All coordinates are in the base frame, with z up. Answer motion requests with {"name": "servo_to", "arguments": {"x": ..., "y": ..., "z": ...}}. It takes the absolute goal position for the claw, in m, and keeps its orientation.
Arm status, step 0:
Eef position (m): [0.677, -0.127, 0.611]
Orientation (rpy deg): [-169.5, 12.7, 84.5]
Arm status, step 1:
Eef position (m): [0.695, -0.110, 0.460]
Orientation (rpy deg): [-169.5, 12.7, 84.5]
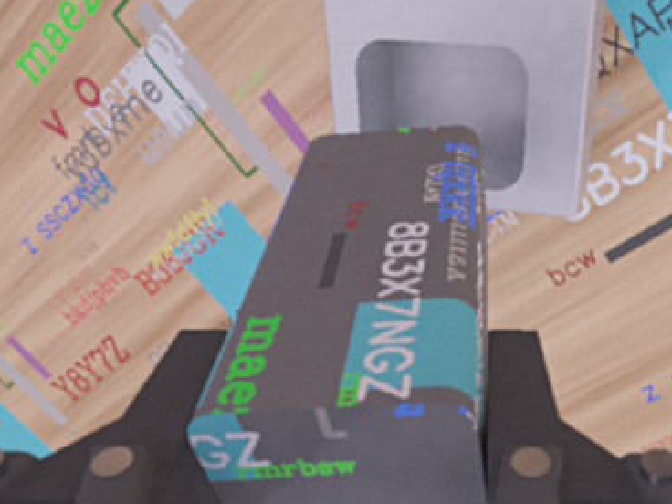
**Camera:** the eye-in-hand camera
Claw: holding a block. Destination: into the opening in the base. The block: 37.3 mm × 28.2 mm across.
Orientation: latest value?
[-169.5, 12.7, 84.5]

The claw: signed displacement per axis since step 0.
[0.018, 0.017, -0.151]

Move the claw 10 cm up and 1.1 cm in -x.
{"name": "servo_to", "arguments": {"x": 0.684, "y": -0.110, "z": 0.560}}
